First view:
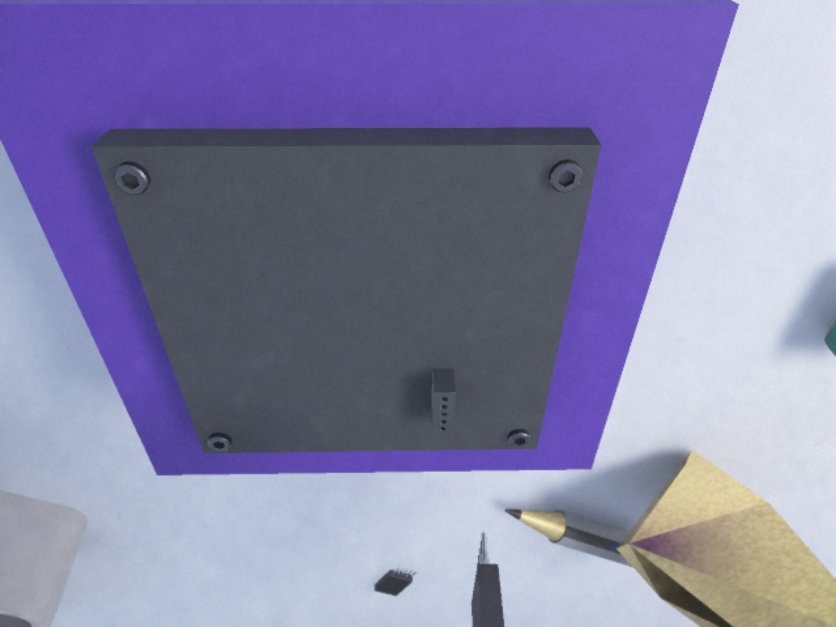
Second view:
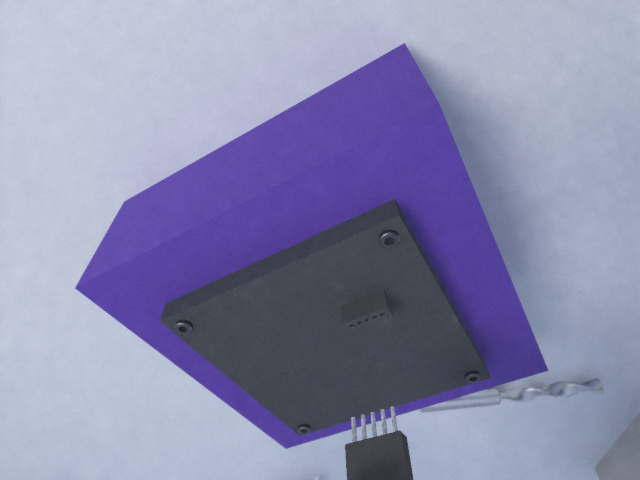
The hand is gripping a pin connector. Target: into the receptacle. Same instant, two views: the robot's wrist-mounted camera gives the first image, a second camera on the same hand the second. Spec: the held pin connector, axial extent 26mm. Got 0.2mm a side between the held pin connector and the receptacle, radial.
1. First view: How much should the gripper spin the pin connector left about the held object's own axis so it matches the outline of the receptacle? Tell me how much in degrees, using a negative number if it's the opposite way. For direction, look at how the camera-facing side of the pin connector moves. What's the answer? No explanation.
1

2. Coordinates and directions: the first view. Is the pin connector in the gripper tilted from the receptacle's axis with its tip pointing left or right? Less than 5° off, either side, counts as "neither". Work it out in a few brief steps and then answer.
Tip at (481,549)
10 mm back along its center line: (485,603)
If it were straight, that would be at (487,604)
The difference has a component of 1.7 px left
At about 5.82 px/mm, that's 1.7 / 5.82 = 0.3 mm
Its tail end leans asin(0.3 / 10) = 2° that way, so its tip points right
=> neither

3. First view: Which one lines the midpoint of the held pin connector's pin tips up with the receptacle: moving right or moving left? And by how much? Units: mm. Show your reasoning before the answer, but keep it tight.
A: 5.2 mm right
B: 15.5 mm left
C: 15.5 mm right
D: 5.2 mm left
Tip at (481,549), receptacle at (443,414)
Gap along the axis ≈ 32.4 mm
Pushed straight in, it lands at (466,415)
Its miss has a component of 22.9 px right
Scale that way ≈ 4.38 px/mm
Offset = 22.9 / 4.38 = 5.2 mm
=> D

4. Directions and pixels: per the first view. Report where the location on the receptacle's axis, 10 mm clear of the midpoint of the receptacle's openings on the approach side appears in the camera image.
(446,450)

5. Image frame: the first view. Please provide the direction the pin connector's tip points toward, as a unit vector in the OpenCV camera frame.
[0.01, -0.61, 0.79]

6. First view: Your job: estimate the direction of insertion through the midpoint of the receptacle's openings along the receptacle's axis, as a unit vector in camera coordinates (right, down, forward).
[-0.02, -0.63, 0.77]

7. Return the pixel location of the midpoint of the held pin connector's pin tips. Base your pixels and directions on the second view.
(372,412)

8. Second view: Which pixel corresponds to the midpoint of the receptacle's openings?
(367,320)

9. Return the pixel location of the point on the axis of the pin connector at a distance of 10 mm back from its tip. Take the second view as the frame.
(377,455)

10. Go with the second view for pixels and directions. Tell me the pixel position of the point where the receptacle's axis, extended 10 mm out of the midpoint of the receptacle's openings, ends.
(371,347)

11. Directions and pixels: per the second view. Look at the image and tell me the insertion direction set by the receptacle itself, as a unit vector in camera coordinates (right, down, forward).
[-0.02, -0.63, 0.77]

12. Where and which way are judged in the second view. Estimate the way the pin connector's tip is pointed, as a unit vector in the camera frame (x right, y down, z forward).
[-0.01, -0.66, 0.75]

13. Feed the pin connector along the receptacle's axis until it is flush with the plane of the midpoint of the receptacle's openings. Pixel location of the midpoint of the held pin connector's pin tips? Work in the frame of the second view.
(360,310)
